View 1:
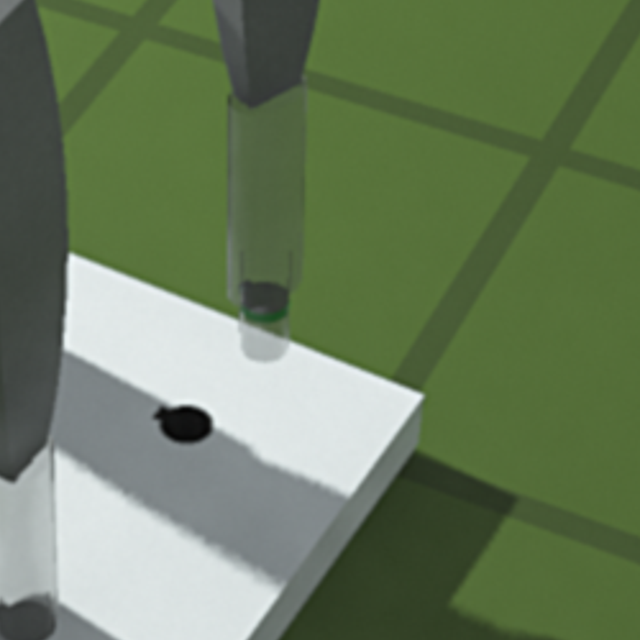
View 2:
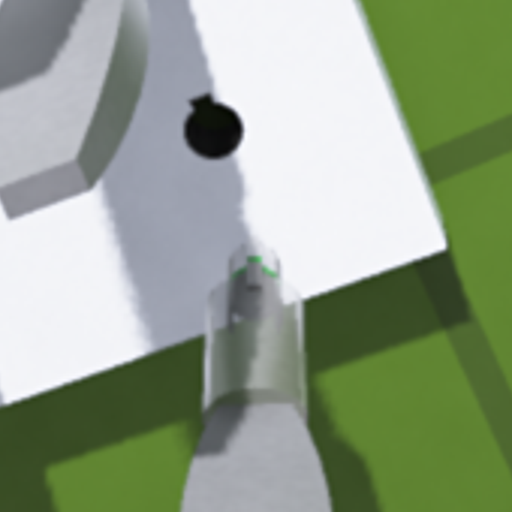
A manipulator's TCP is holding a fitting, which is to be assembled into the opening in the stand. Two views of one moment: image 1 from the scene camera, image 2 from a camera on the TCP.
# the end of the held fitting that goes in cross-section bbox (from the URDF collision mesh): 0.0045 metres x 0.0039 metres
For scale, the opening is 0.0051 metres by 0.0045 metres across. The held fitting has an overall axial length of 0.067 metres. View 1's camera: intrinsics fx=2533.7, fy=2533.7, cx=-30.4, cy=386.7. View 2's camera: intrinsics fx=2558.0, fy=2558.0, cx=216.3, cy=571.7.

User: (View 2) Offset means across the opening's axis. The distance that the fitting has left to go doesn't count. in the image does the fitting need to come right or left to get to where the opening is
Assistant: left
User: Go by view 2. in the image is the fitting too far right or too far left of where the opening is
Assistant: too far right
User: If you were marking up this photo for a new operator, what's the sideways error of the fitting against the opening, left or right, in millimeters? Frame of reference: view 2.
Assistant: Right, 3 mm
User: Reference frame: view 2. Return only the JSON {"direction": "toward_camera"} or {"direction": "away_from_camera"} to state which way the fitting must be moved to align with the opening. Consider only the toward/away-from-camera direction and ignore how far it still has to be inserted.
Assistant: {"direction": "toward_camera"}
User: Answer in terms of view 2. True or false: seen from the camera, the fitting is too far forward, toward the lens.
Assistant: False
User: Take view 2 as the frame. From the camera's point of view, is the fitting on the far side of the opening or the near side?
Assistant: The far side
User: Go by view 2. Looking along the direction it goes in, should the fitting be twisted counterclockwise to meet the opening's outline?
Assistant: Yes.
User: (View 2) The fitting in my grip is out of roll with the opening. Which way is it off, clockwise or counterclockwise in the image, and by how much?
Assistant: Clockwise, by 21°.
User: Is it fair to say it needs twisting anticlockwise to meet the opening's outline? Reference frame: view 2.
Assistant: Yes
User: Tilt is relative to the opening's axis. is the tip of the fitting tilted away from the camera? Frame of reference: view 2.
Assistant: yes
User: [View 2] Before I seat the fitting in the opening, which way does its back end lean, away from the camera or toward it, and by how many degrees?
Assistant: Toward the camera, by 3 degrees.
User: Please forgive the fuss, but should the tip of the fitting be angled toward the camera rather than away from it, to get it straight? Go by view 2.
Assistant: Yes
